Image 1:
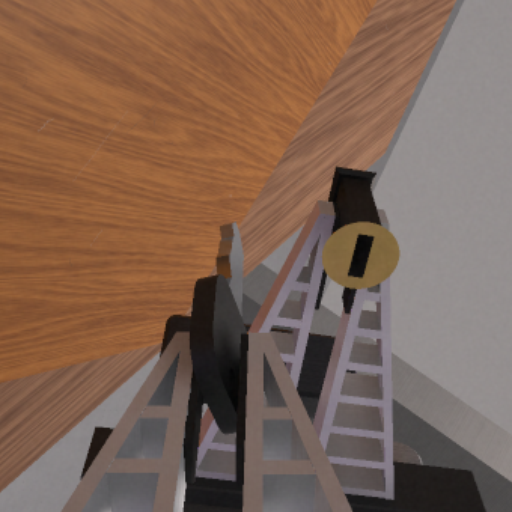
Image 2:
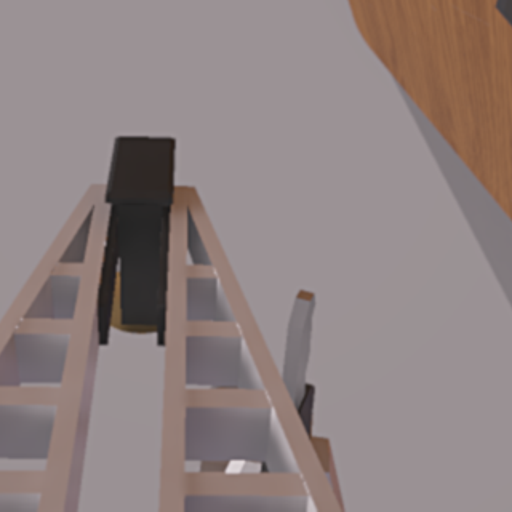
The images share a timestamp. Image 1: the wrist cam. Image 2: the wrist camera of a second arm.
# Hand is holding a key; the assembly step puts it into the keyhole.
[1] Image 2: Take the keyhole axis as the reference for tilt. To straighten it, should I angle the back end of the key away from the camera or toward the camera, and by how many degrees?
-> Away from the camera, 8 degrees
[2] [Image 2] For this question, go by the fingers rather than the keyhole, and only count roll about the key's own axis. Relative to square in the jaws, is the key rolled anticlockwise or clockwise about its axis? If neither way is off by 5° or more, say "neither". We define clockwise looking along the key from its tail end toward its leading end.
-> anticlockwise
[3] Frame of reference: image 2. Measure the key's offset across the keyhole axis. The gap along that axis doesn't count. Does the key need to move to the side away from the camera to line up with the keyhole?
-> No
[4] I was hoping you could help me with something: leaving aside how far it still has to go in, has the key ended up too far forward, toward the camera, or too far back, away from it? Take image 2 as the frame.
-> back
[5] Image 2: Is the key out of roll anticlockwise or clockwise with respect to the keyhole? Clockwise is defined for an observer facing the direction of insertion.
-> anticlockwise
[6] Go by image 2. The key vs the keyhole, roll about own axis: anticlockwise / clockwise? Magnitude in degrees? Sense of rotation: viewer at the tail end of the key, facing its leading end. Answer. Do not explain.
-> anticlockwise, 24°
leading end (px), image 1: (231, 228)
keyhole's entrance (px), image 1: (360, 256)
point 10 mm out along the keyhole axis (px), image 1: (367, 285)
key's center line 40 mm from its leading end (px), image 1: (221, 403)
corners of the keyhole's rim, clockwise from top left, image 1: (358, 233), (374, 236), (362, 277), (347, 275)
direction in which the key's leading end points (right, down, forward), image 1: [0.00, -0.63, 0.77]
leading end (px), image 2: (305, 295)
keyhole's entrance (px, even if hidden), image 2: (143, 298)
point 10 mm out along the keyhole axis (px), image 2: (143, 347)
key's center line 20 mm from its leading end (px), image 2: (292, 400)
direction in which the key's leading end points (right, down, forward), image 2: [0.06, -0.94, -0.34]
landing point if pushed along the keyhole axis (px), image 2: (305, 288)
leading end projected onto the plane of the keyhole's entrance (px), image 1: (231, 224)
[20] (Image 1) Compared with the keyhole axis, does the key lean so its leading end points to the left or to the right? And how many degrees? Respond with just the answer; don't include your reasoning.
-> right, 1°
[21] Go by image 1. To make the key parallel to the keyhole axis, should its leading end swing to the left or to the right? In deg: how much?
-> left, 1°
